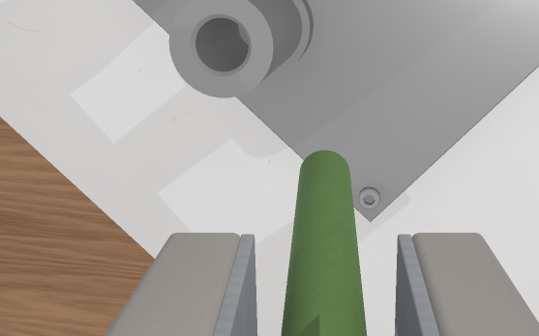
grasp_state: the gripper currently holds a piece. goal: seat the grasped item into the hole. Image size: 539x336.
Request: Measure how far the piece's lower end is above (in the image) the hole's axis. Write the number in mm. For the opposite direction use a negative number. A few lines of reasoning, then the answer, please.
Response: Tip at (324, 173), hole at (220, 45)
Gap along the axis ≈ 0.9 mm
Pushed straight in, it lands at (325, 172)
Its miss has a component of 122.9 px down in the image
Scale that way ≈ 4.73 px/mm
Offset = 122.9 / 4.73 = 26.0 mm
Answer: -26.0

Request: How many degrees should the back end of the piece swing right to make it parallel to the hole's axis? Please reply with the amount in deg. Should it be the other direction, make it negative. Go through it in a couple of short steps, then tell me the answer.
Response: Tip at (324, 173)
30 mm back along its center line: (324, 254)
If it were straight, that would be at (297, 247)
The difference has a component of 26.6 px right
At about 6.51 px/mm, that's 26.6 / 6.51 = 4.1 mm
Its back end leans asin(4.1 / 30) = 8° that way, so its tip points left
Answer: -8

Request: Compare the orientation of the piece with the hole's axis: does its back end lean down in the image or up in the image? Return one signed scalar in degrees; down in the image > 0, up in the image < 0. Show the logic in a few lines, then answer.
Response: Tip at (324, 173)
30 mm back along its center line: (324, 254)
If it were straight, that would be at (297, 247)
The difference has a component of 6.2 px down in the image
At about 6.06 px/mm, that's 6.2 / 6.06 = 1.0 mm
Its back end leans asin(1.0 / 30) = 2° that way, so its tip points up in the image
Answer: 2
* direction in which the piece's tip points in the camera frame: [0.00, -0.21, 0.98]
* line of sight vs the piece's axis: 24 degrees
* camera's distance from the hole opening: 11.5 cm
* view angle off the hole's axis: 20 degrees
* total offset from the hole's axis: 33.7 mm
